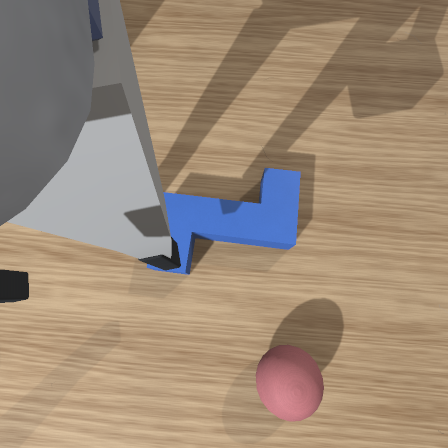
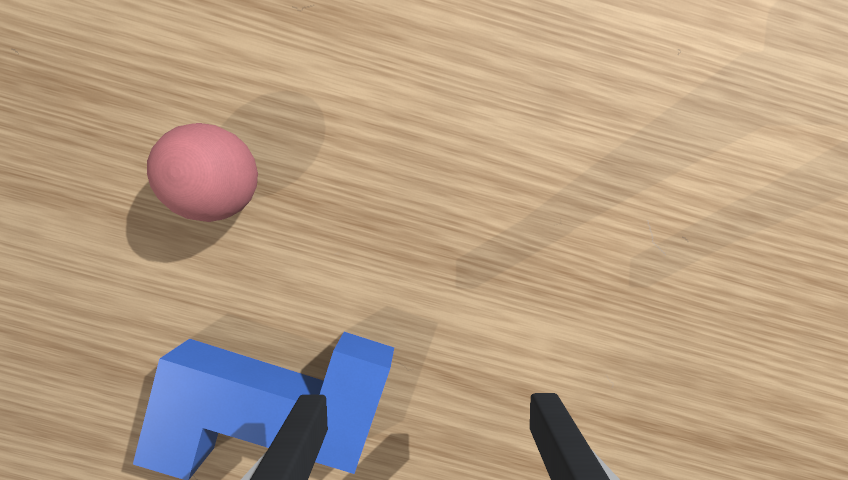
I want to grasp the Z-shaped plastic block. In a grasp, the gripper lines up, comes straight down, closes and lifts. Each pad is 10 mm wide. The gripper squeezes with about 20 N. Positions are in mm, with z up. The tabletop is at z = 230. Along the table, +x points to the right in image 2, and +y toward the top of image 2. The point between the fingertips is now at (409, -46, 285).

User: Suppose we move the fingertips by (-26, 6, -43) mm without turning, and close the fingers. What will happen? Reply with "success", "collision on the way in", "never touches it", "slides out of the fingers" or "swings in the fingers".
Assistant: slides out of the fingers
